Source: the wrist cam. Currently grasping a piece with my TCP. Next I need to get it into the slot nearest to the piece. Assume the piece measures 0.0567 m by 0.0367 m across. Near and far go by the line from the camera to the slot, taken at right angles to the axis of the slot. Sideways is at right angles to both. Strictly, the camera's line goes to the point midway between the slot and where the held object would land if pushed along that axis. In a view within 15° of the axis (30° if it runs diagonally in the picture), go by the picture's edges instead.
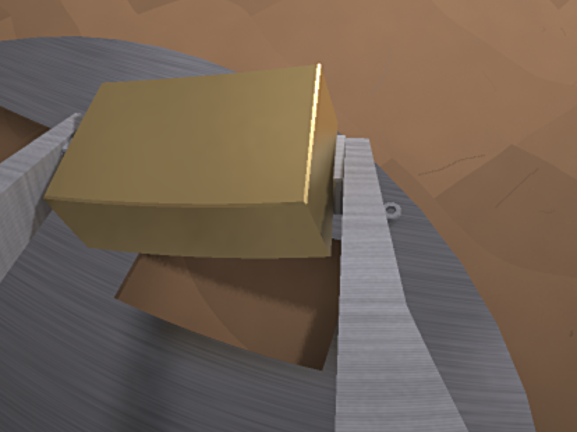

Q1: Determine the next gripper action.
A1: Swing the piece's top 6.9° to the right and 6.1° nearer to the camera, pivoting on its leading end. Twist it 13.2° clockwise, as seen from its top. Move the piece 3.8 mm to the left and 7.0 mm nearer to the camera. Then guide it straight in.
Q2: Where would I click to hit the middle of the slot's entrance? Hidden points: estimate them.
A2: (236, 276)
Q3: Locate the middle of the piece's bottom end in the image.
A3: (213, 190)
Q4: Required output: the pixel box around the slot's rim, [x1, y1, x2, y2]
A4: [113, 194, 360, 371]
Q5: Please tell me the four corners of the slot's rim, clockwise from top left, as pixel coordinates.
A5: (172, 194), (360, 243), (322, 371), (113, 297)
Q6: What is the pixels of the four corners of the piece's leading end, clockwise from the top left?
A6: (134, 136), (336, 125), (328, 255), (91, 247)
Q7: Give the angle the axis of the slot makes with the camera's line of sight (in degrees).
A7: 26.6
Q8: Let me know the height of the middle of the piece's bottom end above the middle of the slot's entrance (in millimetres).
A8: 31.8
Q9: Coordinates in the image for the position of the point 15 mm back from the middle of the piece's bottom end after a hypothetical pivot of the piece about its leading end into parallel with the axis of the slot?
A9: (199, 150)
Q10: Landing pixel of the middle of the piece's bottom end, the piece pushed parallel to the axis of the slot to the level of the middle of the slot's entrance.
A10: (239, 251)
